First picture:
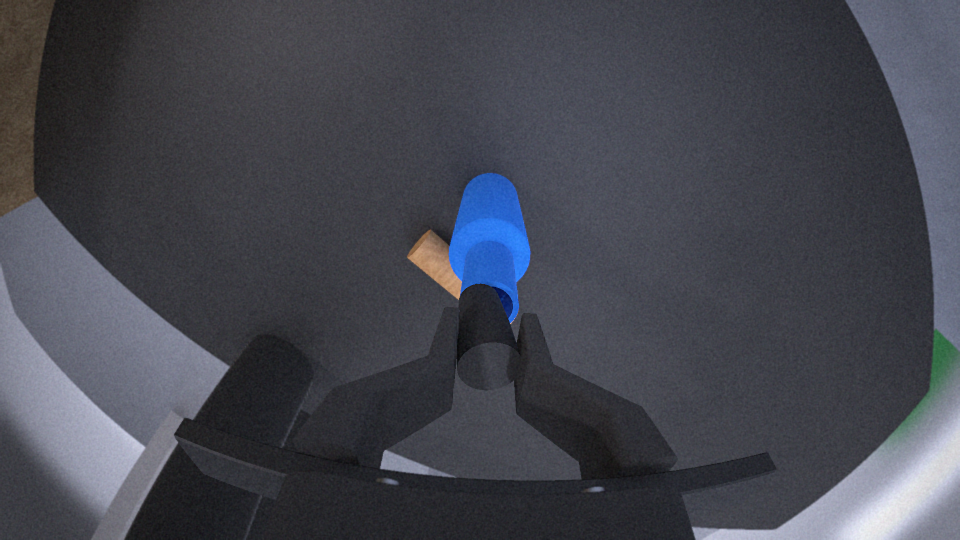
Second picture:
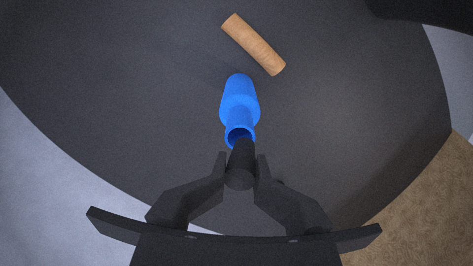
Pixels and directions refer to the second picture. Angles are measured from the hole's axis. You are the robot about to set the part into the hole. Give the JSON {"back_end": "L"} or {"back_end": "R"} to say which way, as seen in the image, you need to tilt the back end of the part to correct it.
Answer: {"back_end": "R"}
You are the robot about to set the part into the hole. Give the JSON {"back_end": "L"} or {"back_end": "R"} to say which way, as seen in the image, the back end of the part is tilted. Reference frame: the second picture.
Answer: {"back_end": "L"}
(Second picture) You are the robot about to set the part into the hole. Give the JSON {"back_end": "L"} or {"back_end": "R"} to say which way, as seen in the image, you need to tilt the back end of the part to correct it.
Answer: {"back_end": "R"}
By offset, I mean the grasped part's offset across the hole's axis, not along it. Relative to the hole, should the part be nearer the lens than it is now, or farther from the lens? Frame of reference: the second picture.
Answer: Nearer
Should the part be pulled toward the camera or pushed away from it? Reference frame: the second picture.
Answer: pulled
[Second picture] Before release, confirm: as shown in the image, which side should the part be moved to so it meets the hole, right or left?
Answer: Left
